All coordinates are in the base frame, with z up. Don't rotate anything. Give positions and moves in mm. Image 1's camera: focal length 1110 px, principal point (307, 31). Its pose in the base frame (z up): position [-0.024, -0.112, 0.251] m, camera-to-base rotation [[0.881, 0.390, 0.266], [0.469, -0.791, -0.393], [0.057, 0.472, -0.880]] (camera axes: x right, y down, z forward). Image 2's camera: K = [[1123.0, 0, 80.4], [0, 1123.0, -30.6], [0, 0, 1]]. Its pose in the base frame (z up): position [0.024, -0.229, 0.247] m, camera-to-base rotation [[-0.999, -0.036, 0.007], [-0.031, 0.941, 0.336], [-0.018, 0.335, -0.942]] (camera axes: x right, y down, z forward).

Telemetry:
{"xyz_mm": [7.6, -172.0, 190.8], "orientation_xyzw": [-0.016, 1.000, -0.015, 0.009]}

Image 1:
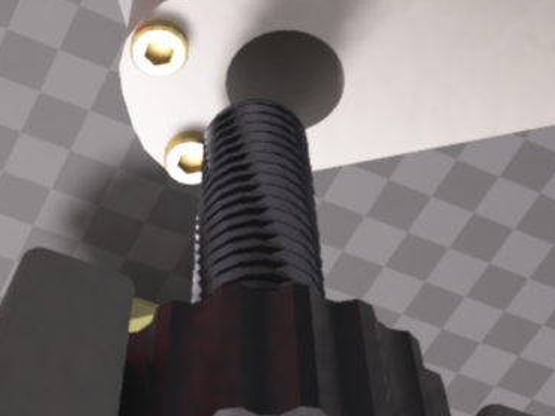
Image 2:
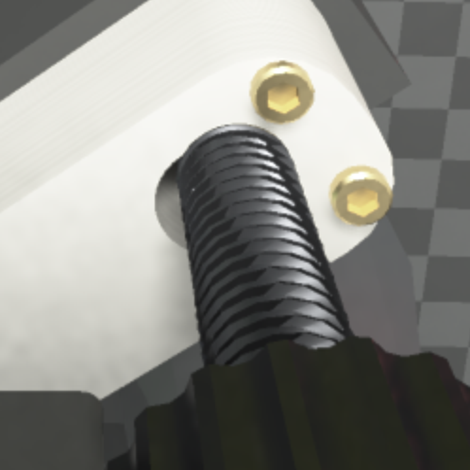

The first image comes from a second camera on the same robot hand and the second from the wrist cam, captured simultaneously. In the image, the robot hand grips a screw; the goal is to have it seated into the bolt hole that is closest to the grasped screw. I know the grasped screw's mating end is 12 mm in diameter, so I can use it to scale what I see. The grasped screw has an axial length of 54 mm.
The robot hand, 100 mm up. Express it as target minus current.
[0.0, 0.0, 100.0]
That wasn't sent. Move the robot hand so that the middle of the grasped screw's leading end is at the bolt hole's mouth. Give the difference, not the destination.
[0.8, 6.0, -4.5]
